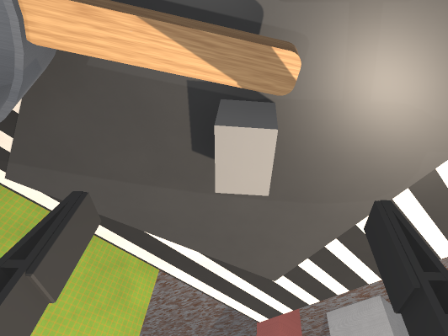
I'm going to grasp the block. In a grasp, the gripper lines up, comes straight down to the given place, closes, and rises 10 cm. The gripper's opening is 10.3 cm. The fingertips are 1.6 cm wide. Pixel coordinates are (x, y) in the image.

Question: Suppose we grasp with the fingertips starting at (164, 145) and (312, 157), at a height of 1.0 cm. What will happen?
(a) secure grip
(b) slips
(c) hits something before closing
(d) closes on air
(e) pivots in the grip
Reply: a
